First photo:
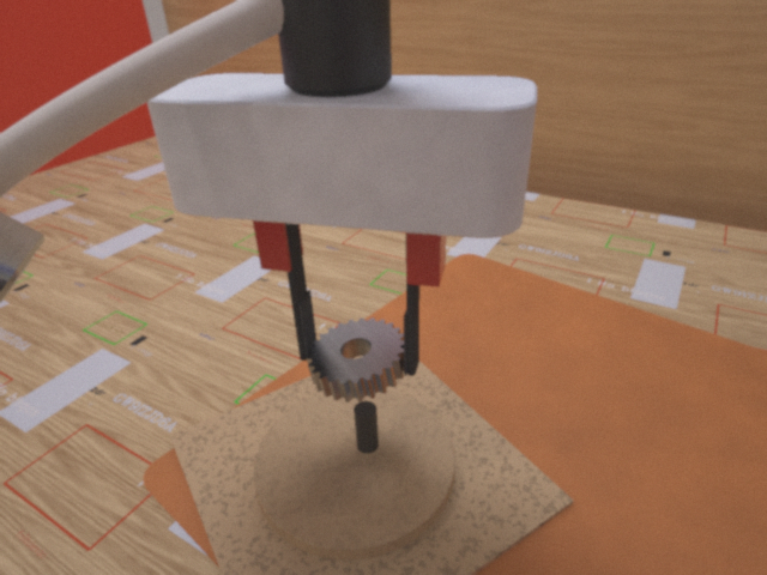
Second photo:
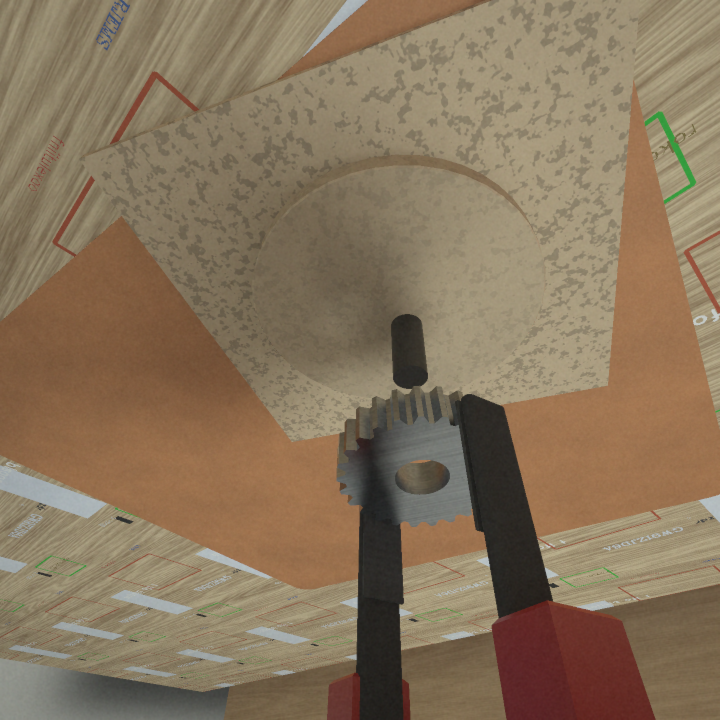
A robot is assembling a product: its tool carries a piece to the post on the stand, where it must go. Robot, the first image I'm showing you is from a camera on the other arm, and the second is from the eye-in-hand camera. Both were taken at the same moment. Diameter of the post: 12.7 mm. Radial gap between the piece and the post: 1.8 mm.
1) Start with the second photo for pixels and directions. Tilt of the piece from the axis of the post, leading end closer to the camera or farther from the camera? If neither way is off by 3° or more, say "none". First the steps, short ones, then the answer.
If it were straight, the piece would be seen about 56° from end-on
It's seen about 49° from end-on
Its back end leans 56 - 49 = 7° closer to the camera, so its leading end points farther from the camera
=> Farther

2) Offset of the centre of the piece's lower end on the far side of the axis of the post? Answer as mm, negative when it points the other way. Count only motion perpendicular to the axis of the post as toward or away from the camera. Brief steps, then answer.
The second photo: leading end at (418, 446), post at (410, 377)
The first photo: leading end at (360, 366), post at (365, 409)
Let g be the gap along the axis, d the offset away from the second photo's camera, and s the offset to the right in the second photo
s ≈ 0.8 mm
In the second photo it looks 21.8 mm out along the axis: 0.74 g + 0.67 d = 21.8
In the first photo it looks -0.9 mm across the axis (right is positive): 0.95 d - 0.3 s = -0.9
Solving: g = 30.1 mm, d = -0.7 mm
=> -0.7

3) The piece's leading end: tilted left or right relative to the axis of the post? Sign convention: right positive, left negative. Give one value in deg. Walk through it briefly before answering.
Leading end at (418, 446)
10 mm back along its center line: (421, 471)
If it were straight, that would be at (420, 474)
The difference has a component of 1.3 px right
At about 3.37 px/mm, that's 1.3 / 3.37 = 0.4 mm
Its back end leans asin(0.4 / 10) = 2° that way, so its leading end points left
=> -2
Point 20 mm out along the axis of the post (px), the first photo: (363, 381)
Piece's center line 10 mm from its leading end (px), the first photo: (356, 351)
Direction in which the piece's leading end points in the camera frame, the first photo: [0.17, 0.83, 0.53]
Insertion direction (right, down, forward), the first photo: [0.03, 0.85, 0.53]
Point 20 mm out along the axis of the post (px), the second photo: (413, 422)
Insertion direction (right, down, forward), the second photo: [0.02, -0.71, 0.70]
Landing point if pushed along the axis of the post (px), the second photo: (412, 376)
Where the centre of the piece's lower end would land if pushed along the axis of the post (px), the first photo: (363, 408)
